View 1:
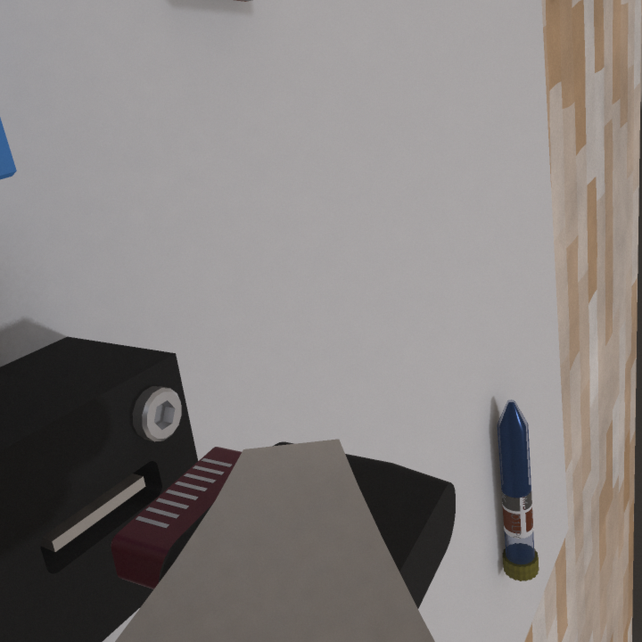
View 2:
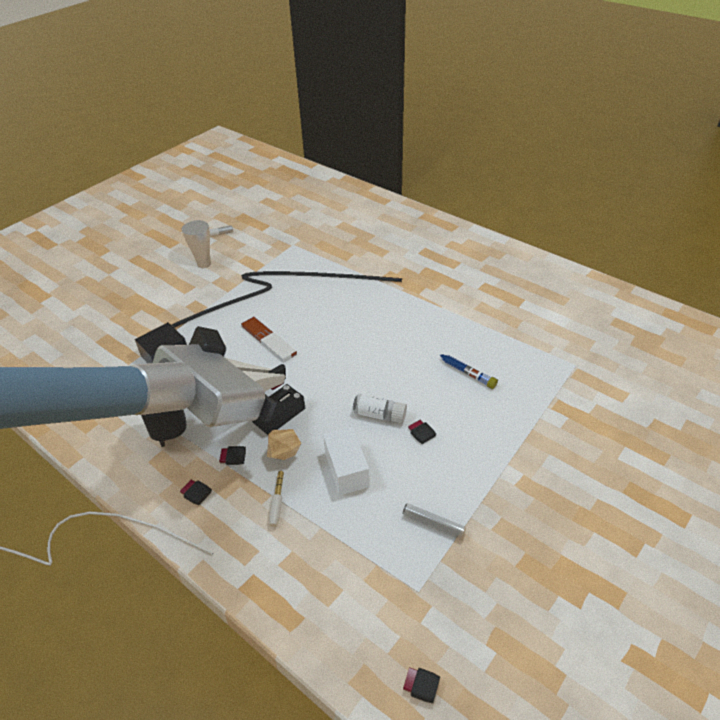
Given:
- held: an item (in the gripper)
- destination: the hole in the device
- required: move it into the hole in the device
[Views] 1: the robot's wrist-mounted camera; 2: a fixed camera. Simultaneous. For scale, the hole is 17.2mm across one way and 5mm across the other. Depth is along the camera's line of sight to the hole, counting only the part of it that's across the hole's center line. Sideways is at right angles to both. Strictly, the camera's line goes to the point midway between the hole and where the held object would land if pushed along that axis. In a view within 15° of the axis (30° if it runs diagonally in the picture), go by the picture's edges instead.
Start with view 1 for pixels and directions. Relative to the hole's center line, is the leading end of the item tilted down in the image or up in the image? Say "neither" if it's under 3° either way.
neither
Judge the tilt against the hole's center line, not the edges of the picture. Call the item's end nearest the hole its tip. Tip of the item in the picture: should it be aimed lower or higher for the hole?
higher
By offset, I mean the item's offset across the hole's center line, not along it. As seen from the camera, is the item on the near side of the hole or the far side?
near
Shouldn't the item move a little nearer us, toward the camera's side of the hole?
No
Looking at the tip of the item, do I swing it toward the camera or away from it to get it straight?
Away
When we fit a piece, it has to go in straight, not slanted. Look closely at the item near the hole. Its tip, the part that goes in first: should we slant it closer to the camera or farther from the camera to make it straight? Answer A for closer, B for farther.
B
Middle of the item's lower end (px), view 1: (171, 506)
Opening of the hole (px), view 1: (106, 513)
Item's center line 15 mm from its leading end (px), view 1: (308, 542)
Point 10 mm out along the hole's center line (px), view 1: (169, 535)
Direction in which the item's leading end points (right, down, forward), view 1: [-0.89, -0.10, 0.45]
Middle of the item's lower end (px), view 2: (277, 386)
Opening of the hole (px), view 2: (284, 397)
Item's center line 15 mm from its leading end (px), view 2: (277, 376)
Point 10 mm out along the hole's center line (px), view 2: (283, 390)
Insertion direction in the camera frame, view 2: [0.03, 0.70, 0.71]
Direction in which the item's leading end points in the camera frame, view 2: [-0.08, 0.73, 0.68]
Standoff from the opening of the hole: 14.5 mm
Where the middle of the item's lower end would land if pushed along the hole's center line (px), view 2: (278, 395)
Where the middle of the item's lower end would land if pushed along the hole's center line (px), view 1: (74, 475)
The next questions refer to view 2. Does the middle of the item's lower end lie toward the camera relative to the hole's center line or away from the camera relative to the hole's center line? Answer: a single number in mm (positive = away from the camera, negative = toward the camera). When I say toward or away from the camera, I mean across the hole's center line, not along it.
4.1
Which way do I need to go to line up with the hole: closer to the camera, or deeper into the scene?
Closer to the camera.
